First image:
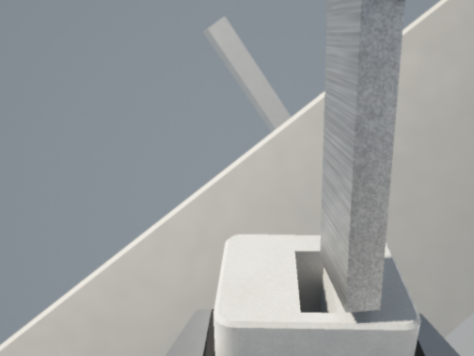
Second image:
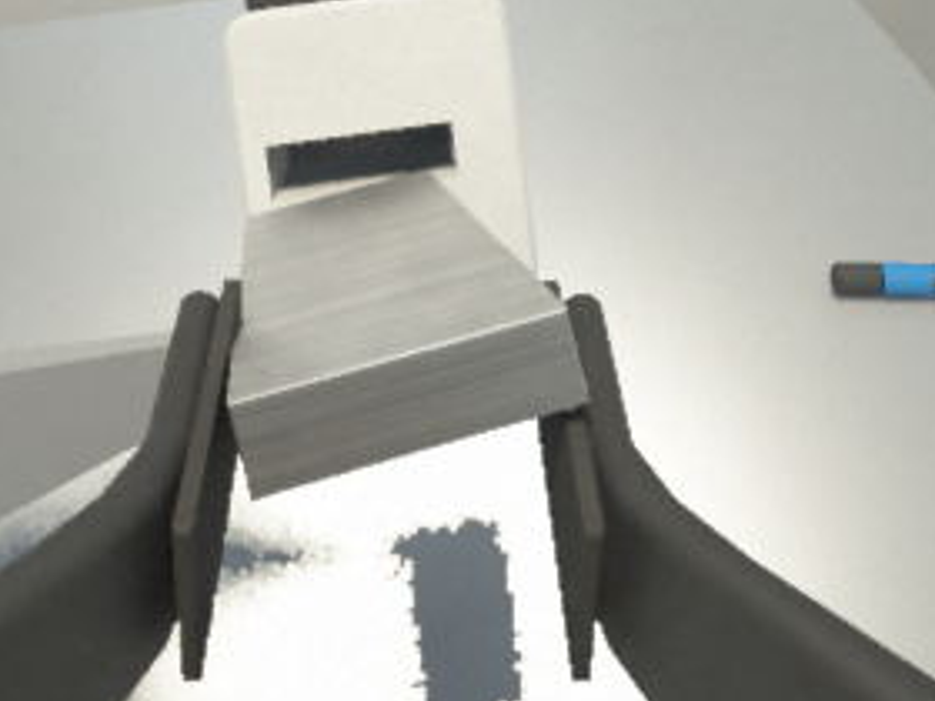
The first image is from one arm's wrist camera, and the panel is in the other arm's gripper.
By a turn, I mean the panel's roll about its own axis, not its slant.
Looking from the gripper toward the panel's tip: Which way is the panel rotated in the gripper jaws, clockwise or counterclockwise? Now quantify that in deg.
counterclockwise, 14°
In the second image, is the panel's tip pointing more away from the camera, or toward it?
away
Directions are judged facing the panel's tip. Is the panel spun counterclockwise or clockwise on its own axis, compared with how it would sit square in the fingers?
clockwise
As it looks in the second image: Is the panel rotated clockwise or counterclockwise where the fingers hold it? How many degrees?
counterclockwise, 14°
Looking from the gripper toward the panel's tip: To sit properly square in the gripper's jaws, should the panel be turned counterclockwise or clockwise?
clockwise
